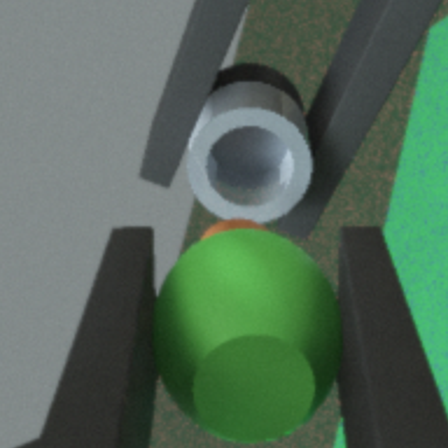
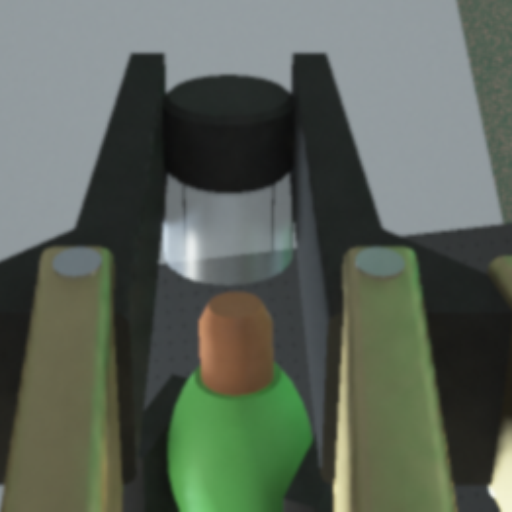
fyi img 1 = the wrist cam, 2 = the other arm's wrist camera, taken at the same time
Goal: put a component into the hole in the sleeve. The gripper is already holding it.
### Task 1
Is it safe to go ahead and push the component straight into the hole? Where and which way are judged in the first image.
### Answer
No. Swing the component's rear end 3 deg left and 2 deg farther from the camera, pivoting on its leading end. Shift the component 1.8 mm right and 7.1 mm closer to the camera. Then push it straight in.
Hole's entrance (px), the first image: [249, 166]
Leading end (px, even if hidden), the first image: [236, 247]
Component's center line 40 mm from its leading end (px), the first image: [253, 388]
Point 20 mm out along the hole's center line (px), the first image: [249, 221]
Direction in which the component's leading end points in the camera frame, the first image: [-0.05, -0.34, 0.94]
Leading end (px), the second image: [235, 304]
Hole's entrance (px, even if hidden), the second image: [228, 251]
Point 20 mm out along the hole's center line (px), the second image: [228, 373]
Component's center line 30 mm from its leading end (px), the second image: [241, 476]
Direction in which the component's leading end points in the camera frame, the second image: [-0.04, -0.97, -0.22]
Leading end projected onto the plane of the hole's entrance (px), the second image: [235, 228]
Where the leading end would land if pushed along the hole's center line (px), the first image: [237, 211]

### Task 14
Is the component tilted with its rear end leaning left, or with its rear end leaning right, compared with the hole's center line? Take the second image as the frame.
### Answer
Right
